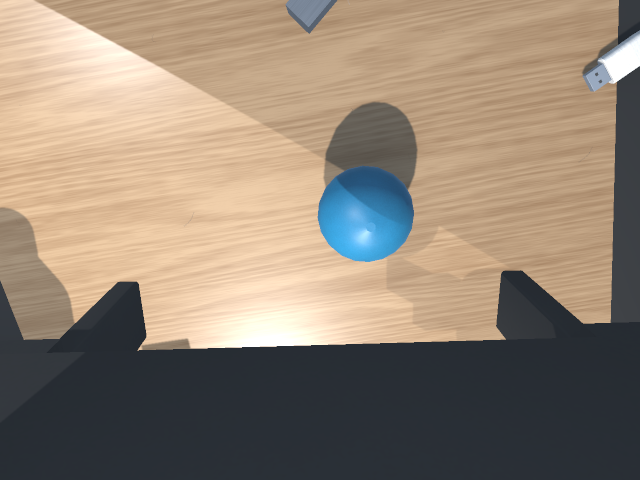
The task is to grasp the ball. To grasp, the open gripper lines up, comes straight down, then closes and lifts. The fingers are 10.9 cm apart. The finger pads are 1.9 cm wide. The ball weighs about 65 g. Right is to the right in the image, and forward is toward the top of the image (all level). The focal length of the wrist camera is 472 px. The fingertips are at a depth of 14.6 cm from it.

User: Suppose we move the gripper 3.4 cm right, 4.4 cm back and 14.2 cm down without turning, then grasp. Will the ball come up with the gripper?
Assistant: No

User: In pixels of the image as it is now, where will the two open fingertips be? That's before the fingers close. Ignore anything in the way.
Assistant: (284, 273) and (459, 268)
